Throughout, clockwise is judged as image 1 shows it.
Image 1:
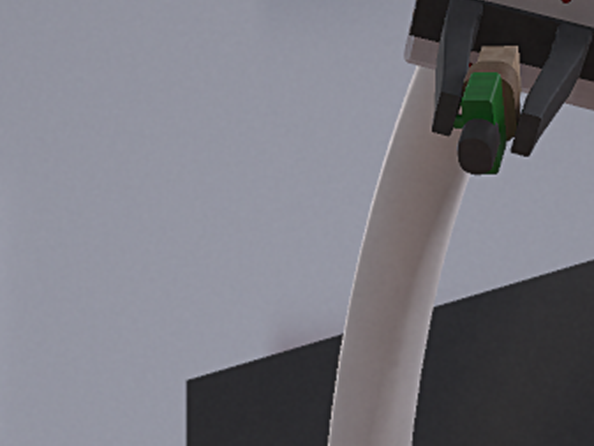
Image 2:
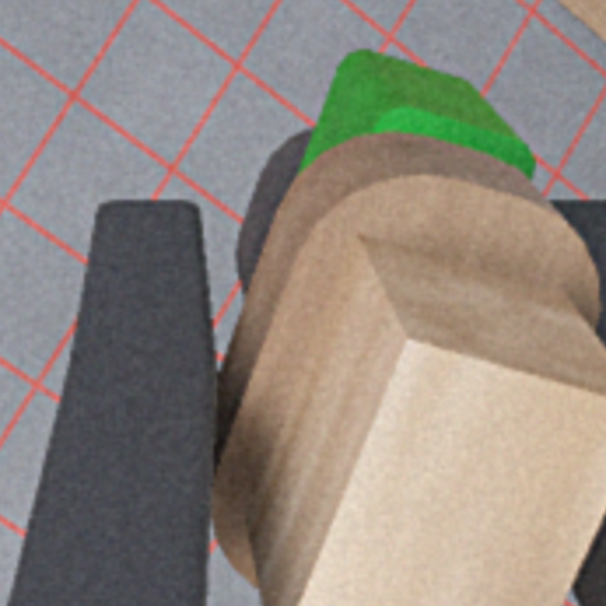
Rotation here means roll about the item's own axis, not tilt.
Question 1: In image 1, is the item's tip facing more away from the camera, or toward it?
Toward

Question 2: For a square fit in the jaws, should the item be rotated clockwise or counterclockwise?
Clockwise
